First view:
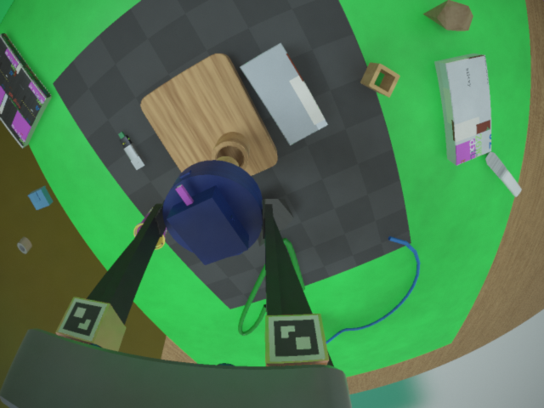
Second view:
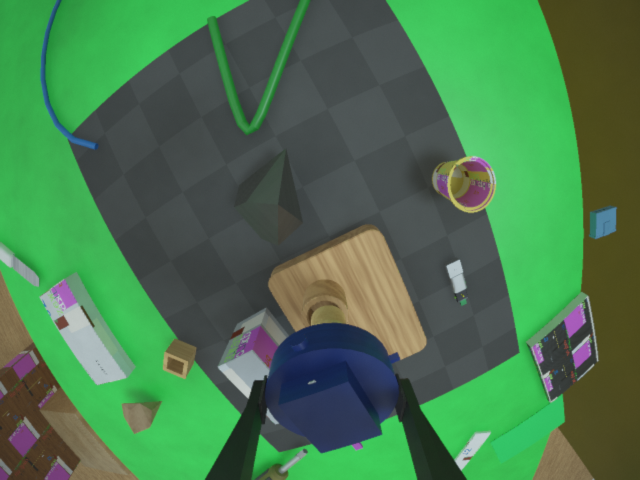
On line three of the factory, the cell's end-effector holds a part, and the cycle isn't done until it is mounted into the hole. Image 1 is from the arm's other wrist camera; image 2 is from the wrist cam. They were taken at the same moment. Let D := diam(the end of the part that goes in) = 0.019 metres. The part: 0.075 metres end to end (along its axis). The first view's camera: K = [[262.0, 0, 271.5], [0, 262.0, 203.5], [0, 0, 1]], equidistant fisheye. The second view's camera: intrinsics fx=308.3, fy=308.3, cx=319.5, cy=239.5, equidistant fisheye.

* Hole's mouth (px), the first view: [229, 159]
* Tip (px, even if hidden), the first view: [226, 168]
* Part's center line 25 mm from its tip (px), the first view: [221, 184]
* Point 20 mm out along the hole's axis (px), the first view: [226, 170]
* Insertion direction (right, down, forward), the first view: [-0.03, -0.53, 0.85]
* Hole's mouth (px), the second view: [325, 316]
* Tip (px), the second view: [328, 319]
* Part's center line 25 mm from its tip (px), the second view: [329, 345]
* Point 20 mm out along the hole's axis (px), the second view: [325, 335]
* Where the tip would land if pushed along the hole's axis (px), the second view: [328, 312]
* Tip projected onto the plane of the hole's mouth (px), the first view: [227, 163]
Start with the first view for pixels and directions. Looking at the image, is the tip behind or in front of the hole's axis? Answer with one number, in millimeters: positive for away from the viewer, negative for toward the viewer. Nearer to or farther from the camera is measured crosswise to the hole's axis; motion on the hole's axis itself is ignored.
3.5
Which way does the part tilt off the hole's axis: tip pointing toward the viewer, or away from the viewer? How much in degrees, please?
0°
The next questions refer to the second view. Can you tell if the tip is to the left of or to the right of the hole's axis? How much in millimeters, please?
1.7 mm right
